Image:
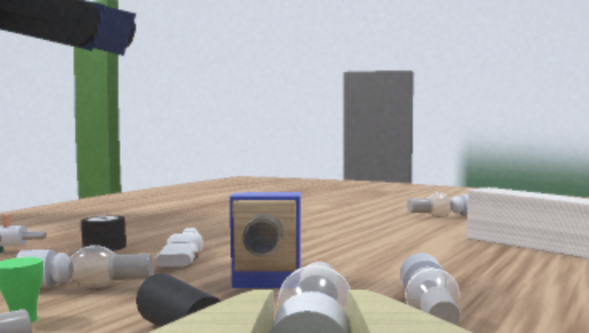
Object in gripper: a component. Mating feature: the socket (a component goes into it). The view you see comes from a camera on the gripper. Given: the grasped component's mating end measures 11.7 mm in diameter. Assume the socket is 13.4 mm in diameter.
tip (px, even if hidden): (319, 279)
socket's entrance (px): (261, 237)
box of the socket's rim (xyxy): [245, 222, 277, 253]
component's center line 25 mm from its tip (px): (315, 301)
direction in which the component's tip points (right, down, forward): [0.05, -0.27, 0.96]
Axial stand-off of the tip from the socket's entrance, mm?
Unclear from nearly end-on: about 59 to 86 mm. A look from the side would settle it.
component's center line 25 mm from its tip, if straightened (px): (319, 301)
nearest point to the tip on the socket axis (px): (243, 273)
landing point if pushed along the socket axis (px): (319, 242)
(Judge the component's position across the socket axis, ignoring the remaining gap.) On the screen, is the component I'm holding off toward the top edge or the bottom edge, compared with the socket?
bottom
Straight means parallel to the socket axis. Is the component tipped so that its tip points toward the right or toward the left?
Its tip points toward the right.
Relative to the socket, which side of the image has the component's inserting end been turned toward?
Right
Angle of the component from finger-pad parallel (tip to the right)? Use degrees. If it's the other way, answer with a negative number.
3
